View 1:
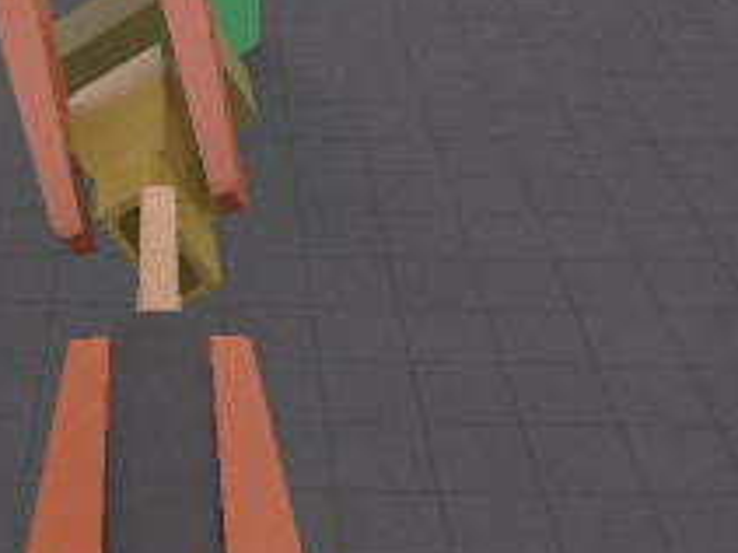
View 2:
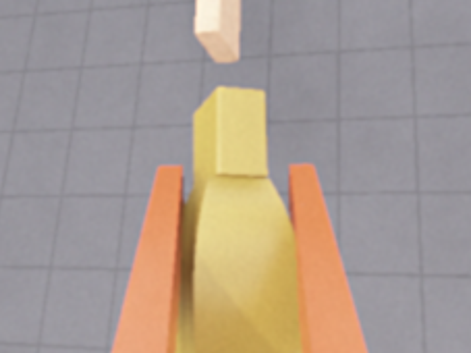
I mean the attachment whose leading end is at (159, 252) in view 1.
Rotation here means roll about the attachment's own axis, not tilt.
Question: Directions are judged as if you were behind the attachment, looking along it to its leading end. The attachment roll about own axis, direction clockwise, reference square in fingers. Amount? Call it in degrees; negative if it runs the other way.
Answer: +16
